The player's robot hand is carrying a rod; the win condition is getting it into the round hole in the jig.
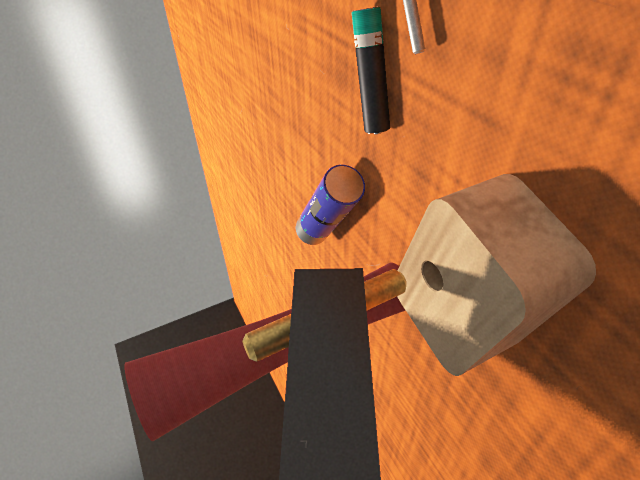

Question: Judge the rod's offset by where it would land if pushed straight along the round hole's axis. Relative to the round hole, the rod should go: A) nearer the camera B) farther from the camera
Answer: A
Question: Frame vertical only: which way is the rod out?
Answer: Toward the top
